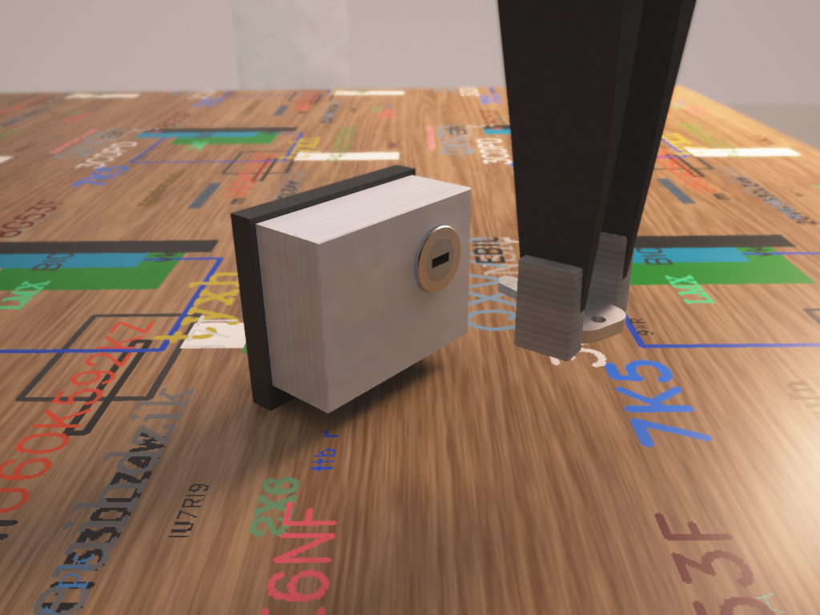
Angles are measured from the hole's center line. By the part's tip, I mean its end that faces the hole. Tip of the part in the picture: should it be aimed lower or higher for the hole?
lower
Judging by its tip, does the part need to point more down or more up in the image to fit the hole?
down
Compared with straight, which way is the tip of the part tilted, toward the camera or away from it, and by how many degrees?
Away from the camera, 13°
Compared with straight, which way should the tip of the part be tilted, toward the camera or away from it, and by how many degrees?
Toward the camera, 13°
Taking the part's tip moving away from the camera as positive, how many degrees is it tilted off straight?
13°
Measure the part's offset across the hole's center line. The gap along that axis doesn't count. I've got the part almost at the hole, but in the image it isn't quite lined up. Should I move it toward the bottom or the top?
top
